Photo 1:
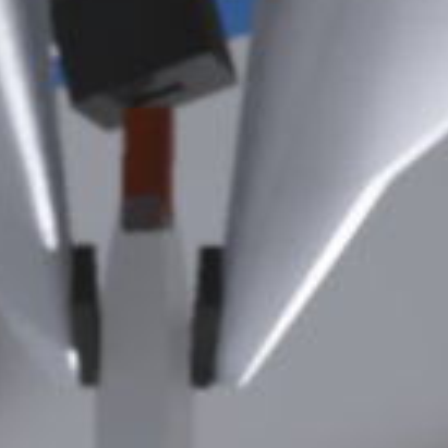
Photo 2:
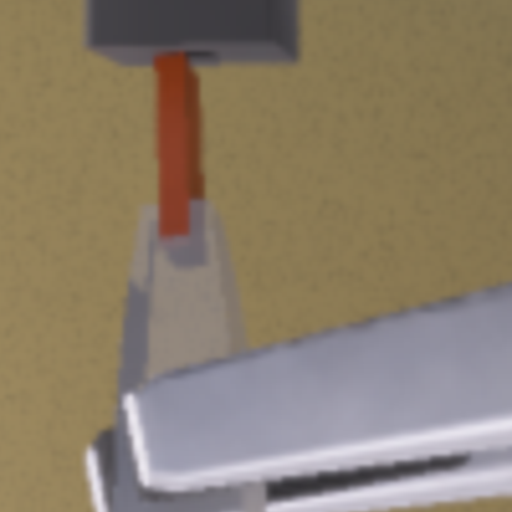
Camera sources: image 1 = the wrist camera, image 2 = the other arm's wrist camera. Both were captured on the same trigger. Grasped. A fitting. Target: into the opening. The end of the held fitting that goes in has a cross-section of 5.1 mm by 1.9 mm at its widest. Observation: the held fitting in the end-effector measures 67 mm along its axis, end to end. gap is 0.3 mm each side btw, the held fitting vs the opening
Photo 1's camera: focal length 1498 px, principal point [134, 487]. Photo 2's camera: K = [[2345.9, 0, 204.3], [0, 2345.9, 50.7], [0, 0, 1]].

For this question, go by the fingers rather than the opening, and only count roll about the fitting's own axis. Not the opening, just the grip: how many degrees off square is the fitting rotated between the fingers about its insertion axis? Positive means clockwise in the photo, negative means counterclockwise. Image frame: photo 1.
-22°

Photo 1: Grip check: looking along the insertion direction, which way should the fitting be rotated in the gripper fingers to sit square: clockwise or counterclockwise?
Clockwise

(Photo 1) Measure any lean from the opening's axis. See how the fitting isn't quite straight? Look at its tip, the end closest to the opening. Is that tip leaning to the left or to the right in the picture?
Right

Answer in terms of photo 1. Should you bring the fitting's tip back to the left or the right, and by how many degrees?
The left, 15°

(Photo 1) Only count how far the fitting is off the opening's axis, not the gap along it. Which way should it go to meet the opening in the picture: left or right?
Right

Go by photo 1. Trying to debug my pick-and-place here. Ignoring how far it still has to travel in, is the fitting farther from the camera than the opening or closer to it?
Farther

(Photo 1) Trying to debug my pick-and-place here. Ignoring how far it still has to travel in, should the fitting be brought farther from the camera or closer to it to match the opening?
Closer
